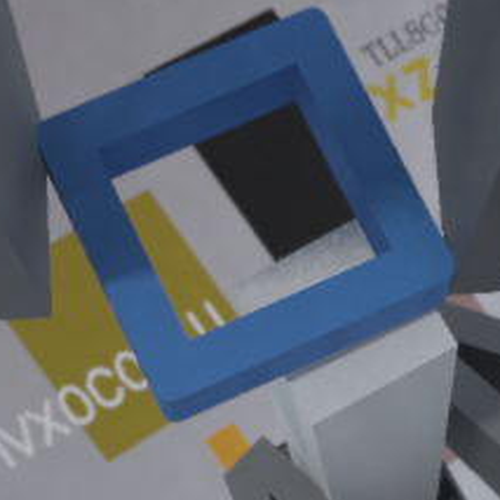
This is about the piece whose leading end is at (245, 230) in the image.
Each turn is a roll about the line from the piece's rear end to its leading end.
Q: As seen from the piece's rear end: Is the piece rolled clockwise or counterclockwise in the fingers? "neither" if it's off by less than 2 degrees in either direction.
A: counterclockwise

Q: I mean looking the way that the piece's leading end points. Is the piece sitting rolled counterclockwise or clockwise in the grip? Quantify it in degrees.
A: 22 degrees counterclockwise

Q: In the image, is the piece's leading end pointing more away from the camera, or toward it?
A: away

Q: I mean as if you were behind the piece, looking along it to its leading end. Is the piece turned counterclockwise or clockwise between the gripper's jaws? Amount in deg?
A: 22 degrees counterclockwise
